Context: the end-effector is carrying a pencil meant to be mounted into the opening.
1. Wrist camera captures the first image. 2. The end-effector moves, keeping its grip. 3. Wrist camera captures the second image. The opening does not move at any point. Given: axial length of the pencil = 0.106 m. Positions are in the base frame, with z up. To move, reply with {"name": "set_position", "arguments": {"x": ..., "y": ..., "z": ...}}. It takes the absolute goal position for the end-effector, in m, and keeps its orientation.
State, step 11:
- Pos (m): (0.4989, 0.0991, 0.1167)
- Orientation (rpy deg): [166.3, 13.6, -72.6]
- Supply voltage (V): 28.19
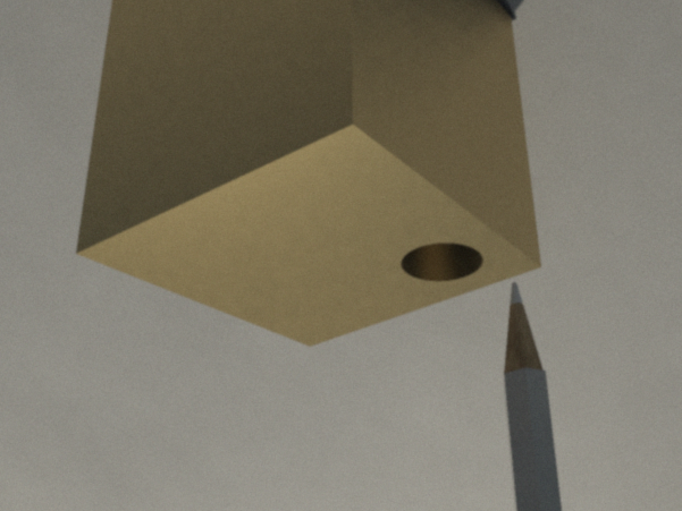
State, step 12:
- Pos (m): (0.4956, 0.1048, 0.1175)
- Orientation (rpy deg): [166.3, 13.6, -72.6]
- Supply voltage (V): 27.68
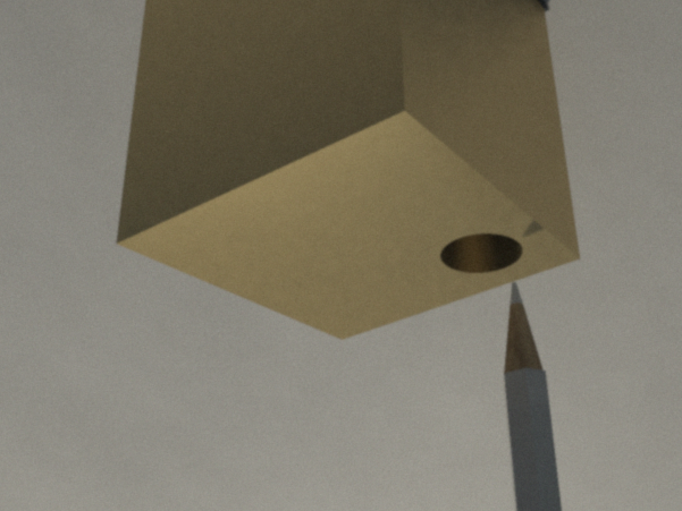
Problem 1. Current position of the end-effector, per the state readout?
(0.4956, 0.1048, 0.1175)
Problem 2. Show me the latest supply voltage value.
27.68 V
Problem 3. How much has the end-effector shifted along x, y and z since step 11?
(-0.0033, 0.0057, 0.0008)
